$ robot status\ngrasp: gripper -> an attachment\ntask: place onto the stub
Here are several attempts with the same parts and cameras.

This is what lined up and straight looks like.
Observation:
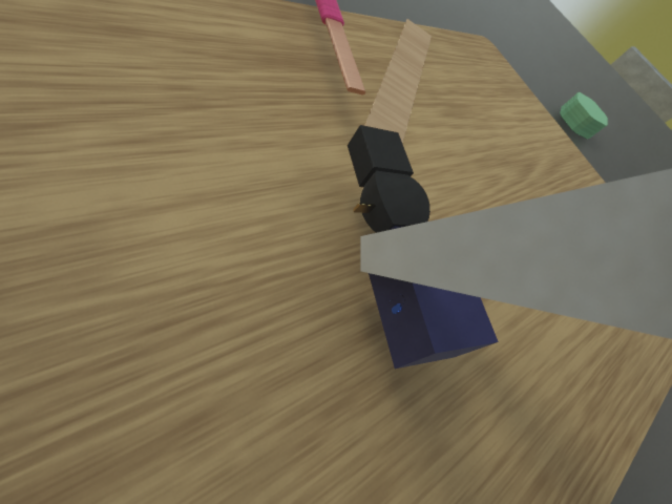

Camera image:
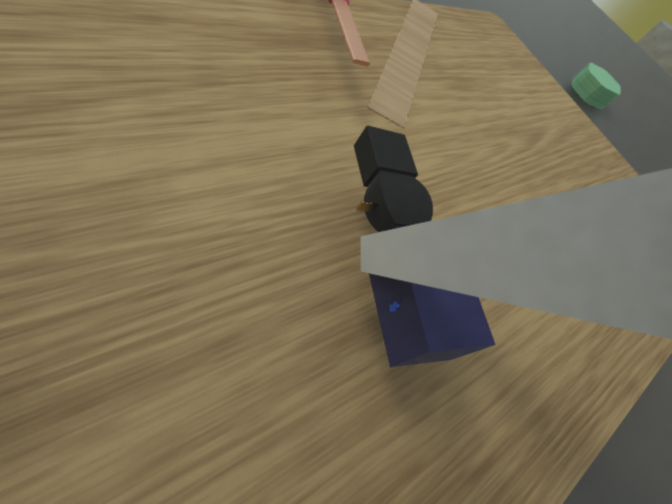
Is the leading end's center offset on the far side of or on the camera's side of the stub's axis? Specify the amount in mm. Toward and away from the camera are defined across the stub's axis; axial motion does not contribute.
2.9 mm to the camera's side
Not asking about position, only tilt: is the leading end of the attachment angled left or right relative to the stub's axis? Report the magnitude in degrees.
2.2 degrees right
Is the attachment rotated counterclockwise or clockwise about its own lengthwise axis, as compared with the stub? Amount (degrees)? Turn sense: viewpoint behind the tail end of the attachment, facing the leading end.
3.6 degrees clockwise
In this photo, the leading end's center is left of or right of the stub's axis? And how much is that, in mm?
3.2 mm left
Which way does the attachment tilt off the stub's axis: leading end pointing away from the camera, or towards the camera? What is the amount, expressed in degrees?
2.0 degrees away

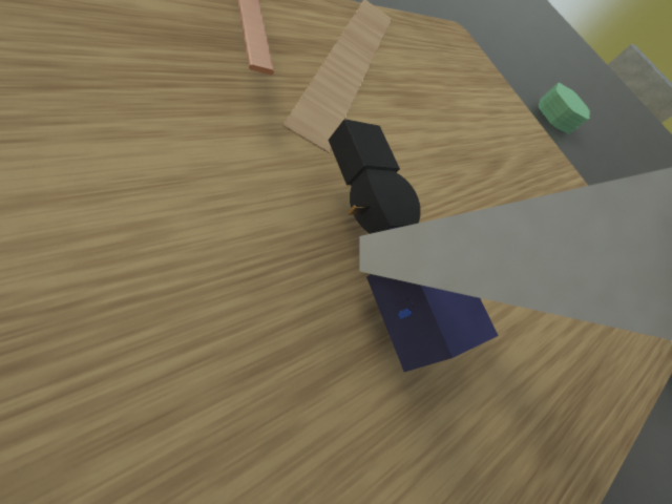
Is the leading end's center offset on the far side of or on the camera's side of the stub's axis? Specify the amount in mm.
16.3 mm to the far side
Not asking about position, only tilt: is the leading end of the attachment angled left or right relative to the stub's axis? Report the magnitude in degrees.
6.6 degrees left
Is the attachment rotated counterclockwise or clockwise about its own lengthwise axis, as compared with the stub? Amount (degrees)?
7.2 degrees clockwise
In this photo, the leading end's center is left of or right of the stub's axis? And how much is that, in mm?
23.1 mm right
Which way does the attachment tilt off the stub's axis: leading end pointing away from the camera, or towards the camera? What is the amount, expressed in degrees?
7.0 degrees towards

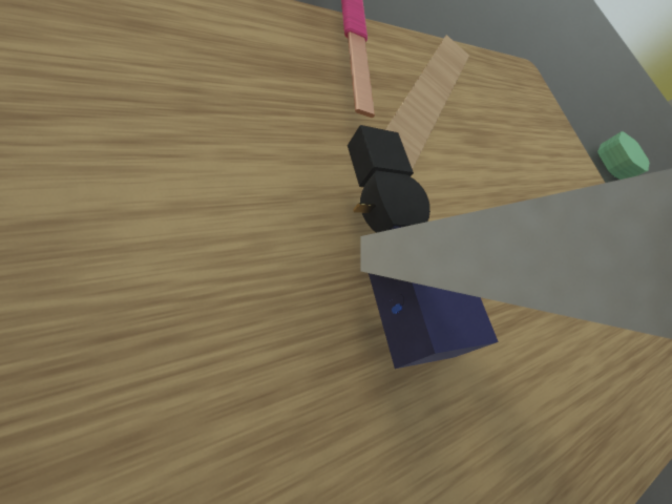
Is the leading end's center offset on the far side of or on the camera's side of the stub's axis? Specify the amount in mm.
0.5 mm to the far side
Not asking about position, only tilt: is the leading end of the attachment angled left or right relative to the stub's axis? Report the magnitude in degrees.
9.3 degrees left
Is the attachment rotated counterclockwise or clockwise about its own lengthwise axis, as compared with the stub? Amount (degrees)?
0.0 degrees
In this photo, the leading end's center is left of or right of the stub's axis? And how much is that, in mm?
1.6 mm right

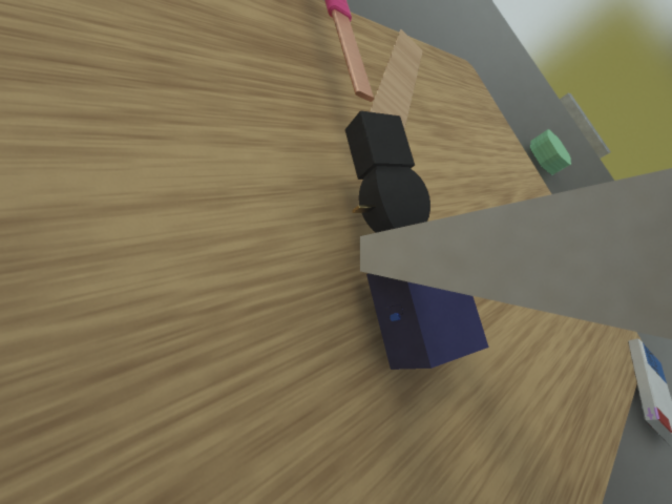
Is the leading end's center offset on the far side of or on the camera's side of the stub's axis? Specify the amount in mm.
0.0 mm
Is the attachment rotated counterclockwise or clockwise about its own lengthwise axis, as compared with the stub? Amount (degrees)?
9.9 degrees counterclockwise
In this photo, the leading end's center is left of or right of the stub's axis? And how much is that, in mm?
0.1 mm left
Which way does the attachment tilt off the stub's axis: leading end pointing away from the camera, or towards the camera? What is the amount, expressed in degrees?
10.5 degrees towards

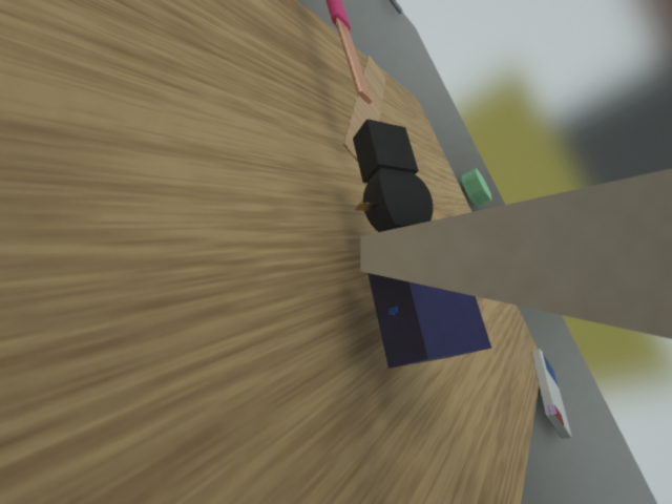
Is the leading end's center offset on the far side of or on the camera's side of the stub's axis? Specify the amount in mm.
2.1 mm to the camera's side
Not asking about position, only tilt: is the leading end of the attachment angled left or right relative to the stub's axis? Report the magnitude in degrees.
2.4 degrees right
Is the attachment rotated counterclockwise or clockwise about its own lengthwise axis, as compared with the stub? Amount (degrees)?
24.9 degrees counterclockwise
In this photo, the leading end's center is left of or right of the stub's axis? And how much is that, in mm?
0.9 mm right
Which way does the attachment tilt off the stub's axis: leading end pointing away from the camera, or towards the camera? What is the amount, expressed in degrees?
2.0 degrees towards
